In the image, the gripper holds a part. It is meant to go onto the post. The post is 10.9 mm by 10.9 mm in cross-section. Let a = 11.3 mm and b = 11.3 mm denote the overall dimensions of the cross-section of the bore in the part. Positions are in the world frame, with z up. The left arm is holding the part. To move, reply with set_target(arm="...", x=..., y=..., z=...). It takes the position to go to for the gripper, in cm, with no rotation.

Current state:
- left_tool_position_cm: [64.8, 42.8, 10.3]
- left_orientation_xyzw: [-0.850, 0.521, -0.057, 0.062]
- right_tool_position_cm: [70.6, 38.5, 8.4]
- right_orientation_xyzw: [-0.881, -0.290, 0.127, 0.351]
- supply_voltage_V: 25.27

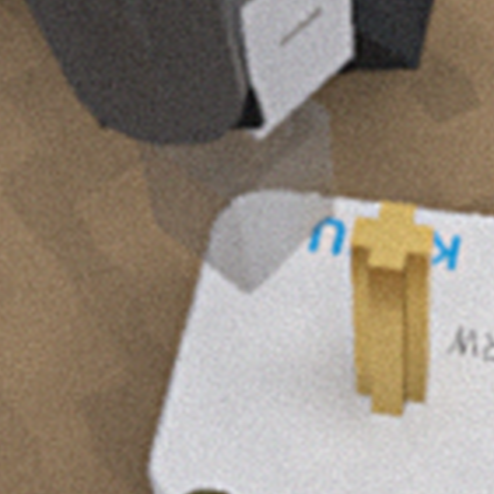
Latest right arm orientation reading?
[-0.881, -0.290, 0.127, 0.351]

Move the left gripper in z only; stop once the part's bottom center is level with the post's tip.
set_target(arm="left", x=64.8, y=42.8, z=9.5)
